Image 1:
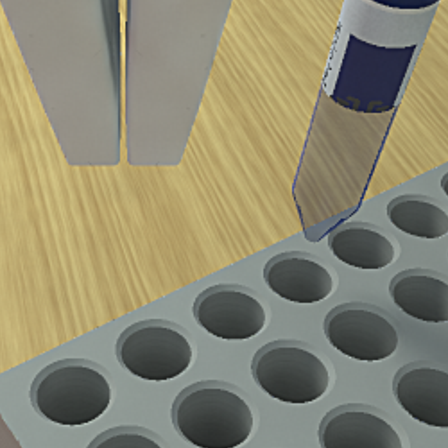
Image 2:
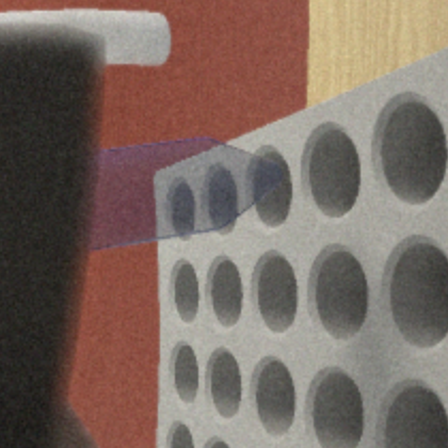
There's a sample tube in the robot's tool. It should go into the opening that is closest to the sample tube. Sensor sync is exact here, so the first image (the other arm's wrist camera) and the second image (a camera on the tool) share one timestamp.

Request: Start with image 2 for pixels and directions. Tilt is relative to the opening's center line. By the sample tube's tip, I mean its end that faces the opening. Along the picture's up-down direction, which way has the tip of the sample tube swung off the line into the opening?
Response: Upward
